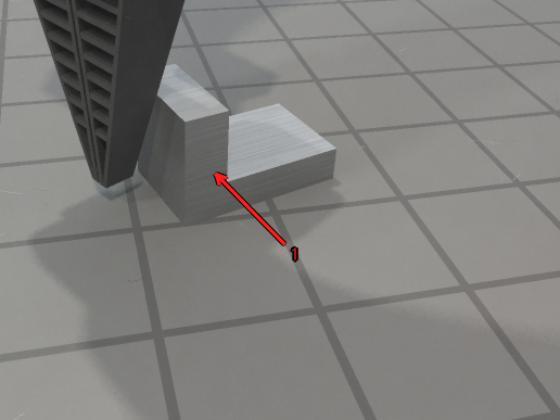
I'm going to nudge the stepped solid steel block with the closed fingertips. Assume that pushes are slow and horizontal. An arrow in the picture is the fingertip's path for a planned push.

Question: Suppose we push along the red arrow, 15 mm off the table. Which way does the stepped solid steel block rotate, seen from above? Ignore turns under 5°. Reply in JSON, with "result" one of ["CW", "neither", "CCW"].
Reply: {"result": "CW"}
